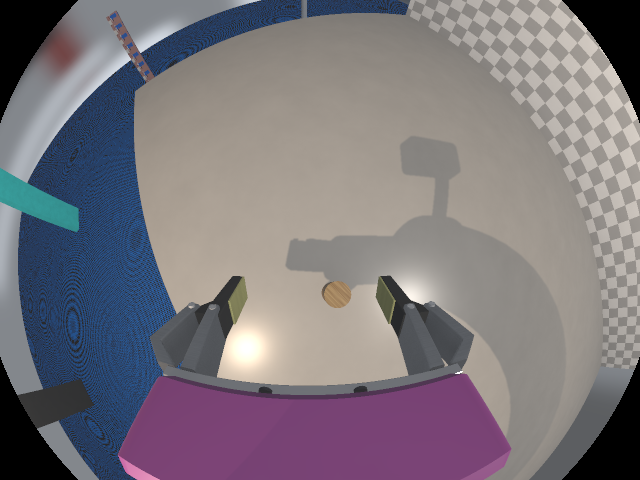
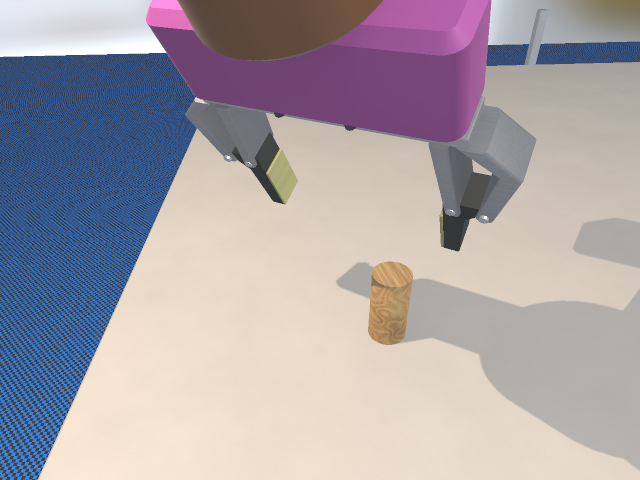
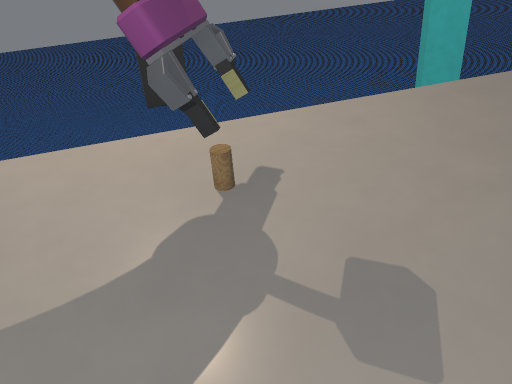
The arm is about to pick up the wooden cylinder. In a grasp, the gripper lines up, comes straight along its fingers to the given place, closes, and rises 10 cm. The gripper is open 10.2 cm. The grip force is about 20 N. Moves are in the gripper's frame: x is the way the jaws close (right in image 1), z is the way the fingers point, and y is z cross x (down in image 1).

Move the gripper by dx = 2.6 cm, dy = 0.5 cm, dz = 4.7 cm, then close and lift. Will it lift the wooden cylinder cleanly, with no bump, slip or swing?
No.

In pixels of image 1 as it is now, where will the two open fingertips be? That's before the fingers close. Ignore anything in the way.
(286, 267) and (388, 266)
